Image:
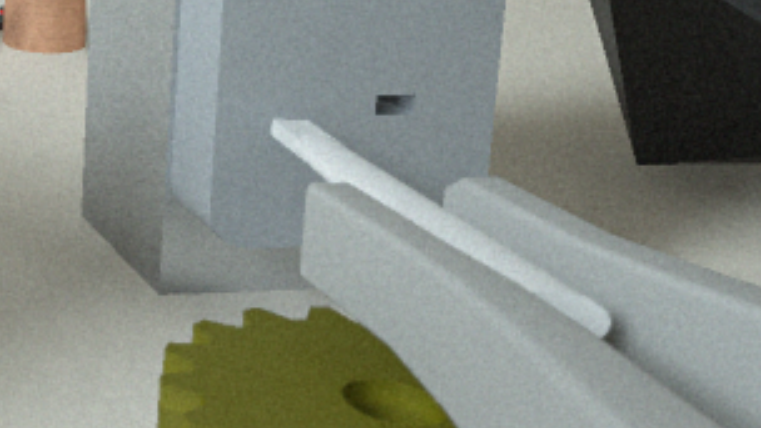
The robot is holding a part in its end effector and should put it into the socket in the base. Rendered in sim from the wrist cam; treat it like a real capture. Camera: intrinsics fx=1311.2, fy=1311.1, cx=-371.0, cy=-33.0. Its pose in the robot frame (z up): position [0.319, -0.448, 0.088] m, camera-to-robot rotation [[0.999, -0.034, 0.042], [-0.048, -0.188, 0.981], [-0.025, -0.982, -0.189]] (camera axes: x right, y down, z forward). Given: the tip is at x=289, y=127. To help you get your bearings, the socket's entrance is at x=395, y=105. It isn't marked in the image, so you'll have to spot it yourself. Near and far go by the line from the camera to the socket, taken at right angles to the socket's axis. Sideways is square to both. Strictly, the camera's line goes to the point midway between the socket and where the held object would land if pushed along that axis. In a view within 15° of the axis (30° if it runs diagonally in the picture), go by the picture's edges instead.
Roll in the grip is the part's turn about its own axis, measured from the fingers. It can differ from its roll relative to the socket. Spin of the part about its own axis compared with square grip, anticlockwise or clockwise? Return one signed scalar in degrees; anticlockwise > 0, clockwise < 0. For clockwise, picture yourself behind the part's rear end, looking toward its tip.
-3
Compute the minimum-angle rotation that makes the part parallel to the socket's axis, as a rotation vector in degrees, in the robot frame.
[2, 0, 8]
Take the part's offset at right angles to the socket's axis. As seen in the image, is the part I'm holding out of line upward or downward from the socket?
downward
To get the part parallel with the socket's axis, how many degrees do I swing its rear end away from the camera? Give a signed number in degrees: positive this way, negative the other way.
8
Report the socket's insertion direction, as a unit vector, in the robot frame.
[0.02, 1.00, 0.00]
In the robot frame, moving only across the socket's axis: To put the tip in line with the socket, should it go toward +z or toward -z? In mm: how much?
2.5 mm +z
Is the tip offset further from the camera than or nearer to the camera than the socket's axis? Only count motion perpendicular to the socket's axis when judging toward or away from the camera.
nearer
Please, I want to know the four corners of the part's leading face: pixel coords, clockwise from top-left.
x=272, y=118, x=308, y=120, x=306, y=135, x=270, y=134
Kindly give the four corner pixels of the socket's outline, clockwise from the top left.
x=376, y=95, x=415, y=94, x=413, y=114, x=374, y=115
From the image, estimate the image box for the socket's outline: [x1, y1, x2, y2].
[374, 94, 415, 115]
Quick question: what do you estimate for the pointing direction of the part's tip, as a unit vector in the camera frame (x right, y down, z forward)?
[0.12, -0.16, 0.98]
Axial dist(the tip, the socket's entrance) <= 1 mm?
yes
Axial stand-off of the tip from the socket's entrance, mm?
0.5 mm
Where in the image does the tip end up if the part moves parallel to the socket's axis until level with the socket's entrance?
x=287, y=126
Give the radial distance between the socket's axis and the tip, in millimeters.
15.0
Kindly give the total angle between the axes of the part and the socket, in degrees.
9
